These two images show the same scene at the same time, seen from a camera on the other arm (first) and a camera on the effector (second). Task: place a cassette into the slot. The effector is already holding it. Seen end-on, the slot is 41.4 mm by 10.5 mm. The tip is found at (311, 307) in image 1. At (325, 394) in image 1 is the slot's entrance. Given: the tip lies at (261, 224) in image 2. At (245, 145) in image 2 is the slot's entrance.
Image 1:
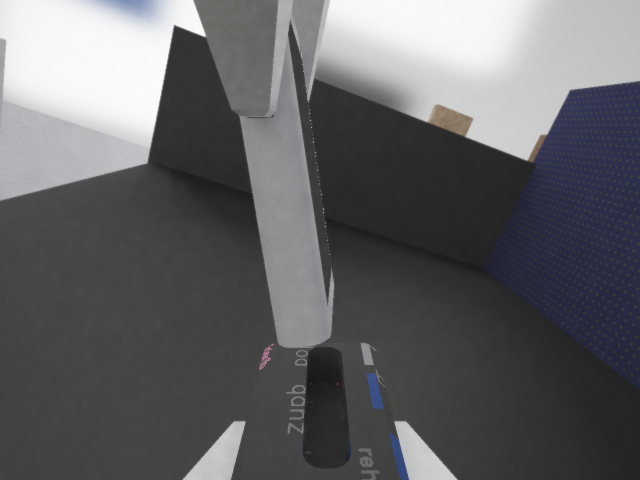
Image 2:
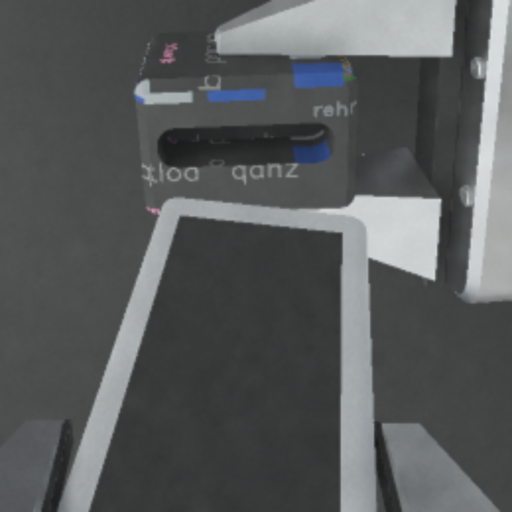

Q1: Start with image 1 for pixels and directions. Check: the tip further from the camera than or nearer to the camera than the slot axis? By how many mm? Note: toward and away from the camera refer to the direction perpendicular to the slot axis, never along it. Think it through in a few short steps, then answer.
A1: Image 1: tip at (311, 307), slot at (325, 394)
Image 2: tip at (261, 224), slot at (245, 145)
Let g be the gap along the axis, d the offset away from image 1's camera, and s the offset to the right in image 1
s ≈ -3.4 mm
In image 1 it looks 18.3 mm out along the axis: 0.75 g + 0.66 d + 0.02 s = 18.3
In image 2 it looks 2.2 mm across the axis (right is positive): -1.0 d + 0.02 s = 2.2
Solving: g = 26.5 mm, d = -2.3 mm
Answer: 2.3 mm nearer
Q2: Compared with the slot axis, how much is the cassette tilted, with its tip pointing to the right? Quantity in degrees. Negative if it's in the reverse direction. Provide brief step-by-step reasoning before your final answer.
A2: Tip at (311, 307)
30 mm back along its center line: (291, 176)
If it were straight, that would be at (310, 176)
The difference has a component of 20.1 px to the left
At about 4.72 px/mm, that's 20.1 / 4.72 = 4.3 mm
Its back end leans asin(4.3 / 30) = 8° that way, so its tip points to the right
Answer: 8
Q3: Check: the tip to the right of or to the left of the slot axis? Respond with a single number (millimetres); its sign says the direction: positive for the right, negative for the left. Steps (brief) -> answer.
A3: Tip at (311, 307), slot at (325, 394)
Gap along the axis ≈ 26.5 mm
Pushed straight in, it lands at (312, 400)
Its miss has a component of 13.0 px to the left
Scale that way ≈ 3.89 px/mm
Offset = 13.0 / 3.89 = 3.3 mm
Answer: -3.3
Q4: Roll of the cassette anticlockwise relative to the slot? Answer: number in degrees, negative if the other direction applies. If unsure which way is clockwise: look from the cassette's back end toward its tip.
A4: -3
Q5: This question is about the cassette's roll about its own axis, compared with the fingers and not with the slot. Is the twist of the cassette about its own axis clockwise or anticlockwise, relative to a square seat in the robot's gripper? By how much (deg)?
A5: 1 degree anticlockwise
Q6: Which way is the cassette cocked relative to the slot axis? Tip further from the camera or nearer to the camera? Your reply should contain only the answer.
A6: Nearer
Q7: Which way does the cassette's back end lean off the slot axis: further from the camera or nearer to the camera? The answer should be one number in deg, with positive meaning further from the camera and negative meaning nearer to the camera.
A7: 10
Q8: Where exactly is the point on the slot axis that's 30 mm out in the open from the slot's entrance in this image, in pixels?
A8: (326, 289)
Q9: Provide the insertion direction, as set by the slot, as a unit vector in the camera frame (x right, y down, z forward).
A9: [0.00, 0.95, 0.30]
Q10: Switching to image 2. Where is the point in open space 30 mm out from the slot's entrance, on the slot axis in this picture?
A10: (250, 221)
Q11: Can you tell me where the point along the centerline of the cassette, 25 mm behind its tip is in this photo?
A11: (245, 330)
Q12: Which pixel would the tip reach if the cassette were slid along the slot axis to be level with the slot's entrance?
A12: (255, 158)
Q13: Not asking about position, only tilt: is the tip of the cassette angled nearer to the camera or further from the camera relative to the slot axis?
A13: Nearer
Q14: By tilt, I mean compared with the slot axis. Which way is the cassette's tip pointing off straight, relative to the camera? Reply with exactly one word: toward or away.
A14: toward
